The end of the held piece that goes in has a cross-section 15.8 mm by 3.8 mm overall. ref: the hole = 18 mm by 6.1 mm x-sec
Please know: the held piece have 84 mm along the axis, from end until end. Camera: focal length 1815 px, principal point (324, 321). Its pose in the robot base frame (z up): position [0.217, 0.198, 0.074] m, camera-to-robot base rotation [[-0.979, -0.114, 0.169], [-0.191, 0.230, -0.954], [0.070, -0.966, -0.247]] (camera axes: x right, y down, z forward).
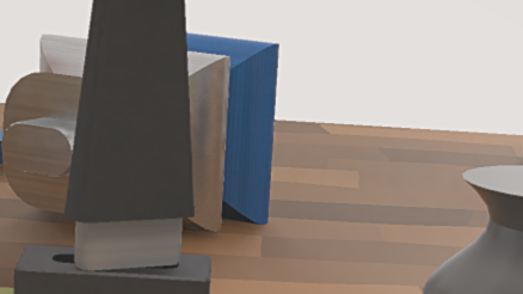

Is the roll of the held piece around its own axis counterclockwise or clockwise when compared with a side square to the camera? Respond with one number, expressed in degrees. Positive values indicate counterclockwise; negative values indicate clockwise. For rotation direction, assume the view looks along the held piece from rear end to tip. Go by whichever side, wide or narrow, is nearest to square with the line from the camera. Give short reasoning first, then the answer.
Across its tip, its midline runs from (79, 268) to (174, 261)
Square to the camera, that would run from (74, 262) to (180, 267)
So it's rolled about 28° counterclockwise
Answer: 28
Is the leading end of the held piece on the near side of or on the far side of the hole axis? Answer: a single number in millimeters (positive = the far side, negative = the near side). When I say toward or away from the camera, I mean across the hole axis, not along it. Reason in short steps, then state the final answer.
Tip at (127, 264), hole at (115, 261)
Gap along the axis ≈ 0.2 mm
Pushed straight in, it lands at (127, 265)
Its miss has a component of 4.2 px to the near side
Scale that way ≈ 1.56 px/mm
Offset = 4.2 / 1.56 = 2.7 mm
Answer: -2.7
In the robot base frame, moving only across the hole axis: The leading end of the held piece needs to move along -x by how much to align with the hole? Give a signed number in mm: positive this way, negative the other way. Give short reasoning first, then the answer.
Move right ≈ -1.7 mm, along [-0.96, -0.29, 0.00]
Move to the far side ≈ 2.7 mm, along [0.29, -0.96, 0.00]
x: -1.7 × -0.96 + 2.7 × 0.29 = 2.4 mm
Answer: -2.4
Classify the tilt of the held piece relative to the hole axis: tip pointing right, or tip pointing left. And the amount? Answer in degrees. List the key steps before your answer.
Tip at (127, 264)
30 mm back along its center line: (137, 52)
If it were straight, that would be at (137, 52)
The difference has a component of 0.0 px left
At about 7.31 px/mm, that's 0.0 / 7.31 = 0.0 mm
Its rear end leans asin(0.0 / 30) = 0° that way
Answer: 0°
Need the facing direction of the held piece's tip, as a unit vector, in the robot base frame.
[0.00, 0.00, -1.00]
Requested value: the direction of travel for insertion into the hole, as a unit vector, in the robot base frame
[0.00, 0.00, -1.00]
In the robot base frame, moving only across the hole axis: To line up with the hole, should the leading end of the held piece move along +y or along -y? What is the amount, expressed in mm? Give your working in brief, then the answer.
Move right ≈ -1.7 mm, along [-0.96, -0.29, 0.00]
Move to the far side ≈ 2.7 mm, along [0.29, -0.96, 0.00]
y: -1.7 × -0.29 + 2.7 × -0.96 = -2.1 mm
Answer: 2.1 mm -y
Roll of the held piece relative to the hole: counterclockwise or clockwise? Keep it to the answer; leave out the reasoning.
counterclockwise
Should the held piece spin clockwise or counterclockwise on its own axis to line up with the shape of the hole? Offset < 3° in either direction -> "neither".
clockwise
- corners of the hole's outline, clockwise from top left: (54, 252), (179, 260), (178, 269), (50, 262)
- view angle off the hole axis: 77°
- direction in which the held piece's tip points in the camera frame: [-0.07, 0.97, 0.25]
